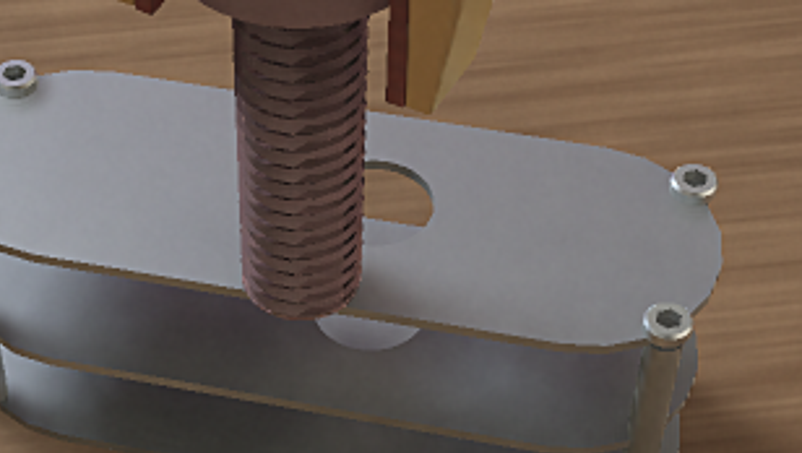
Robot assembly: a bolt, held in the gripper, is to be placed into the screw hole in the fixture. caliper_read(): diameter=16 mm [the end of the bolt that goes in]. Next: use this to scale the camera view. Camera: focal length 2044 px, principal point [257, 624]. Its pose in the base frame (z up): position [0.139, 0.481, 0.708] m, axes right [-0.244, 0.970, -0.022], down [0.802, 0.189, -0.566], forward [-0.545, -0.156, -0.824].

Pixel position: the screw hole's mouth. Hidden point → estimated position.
[373, 202]

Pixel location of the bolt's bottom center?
[301, 279]

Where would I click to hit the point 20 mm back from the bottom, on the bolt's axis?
[301, 166]

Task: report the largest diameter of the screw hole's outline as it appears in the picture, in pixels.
121

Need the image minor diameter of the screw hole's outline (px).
85

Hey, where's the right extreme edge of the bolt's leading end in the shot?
[356, 280]

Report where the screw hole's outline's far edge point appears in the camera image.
[373, 160]

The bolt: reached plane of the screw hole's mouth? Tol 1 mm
Yes

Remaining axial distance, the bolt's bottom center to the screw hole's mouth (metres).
0.000 m

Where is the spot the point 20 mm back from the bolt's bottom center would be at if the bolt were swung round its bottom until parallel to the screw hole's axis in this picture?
[301, 166]

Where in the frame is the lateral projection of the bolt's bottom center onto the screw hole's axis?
[373, 201]

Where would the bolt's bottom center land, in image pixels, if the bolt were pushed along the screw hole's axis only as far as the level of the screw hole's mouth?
[301, 280]

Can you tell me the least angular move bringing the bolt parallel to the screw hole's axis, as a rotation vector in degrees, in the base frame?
[0, 0, 0]

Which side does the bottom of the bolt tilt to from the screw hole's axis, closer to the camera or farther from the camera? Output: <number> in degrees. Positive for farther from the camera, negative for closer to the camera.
0

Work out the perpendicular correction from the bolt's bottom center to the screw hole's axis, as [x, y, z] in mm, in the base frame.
[-16.4, 6.2, 0.0]

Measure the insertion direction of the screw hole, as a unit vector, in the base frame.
[0.00, 0.00, -1.00]

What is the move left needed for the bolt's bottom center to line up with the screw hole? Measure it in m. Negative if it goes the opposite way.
-0.009

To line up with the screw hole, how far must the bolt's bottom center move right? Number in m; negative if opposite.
0.009

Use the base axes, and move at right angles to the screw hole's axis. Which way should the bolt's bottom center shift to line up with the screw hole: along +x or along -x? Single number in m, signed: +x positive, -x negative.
-0.016

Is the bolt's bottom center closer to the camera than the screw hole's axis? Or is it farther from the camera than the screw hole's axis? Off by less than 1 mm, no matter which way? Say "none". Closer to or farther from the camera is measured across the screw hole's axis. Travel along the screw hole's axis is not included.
Closer

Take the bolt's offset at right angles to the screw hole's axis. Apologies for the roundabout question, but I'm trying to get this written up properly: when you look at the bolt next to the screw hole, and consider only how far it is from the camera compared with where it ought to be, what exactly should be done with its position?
Move it farther from the camera
